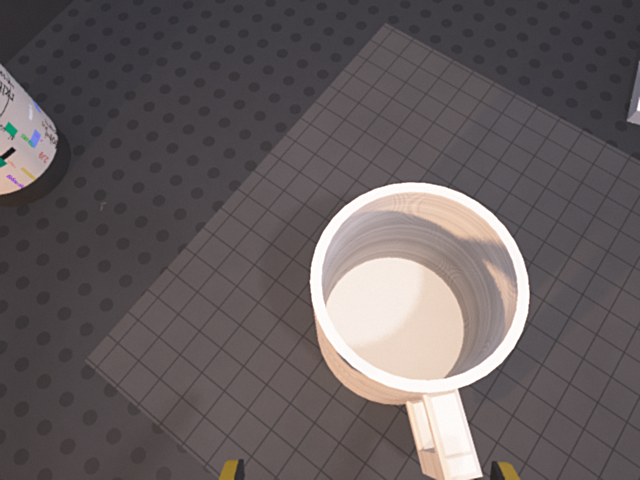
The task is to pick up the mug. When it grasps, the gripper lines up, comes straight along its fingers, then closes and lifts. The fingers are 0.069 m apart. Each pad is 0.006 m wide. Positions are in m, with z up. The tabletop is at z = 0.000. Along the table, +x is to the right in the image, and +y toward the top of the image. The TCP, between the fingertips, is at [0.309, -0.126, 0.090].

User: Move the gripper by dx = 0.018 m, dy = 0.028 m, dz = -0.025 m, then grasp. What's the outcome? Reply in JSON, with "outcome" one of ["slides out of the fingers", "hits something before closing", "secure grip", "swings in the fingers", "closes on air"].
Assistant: {"outcome": "secure grip"}
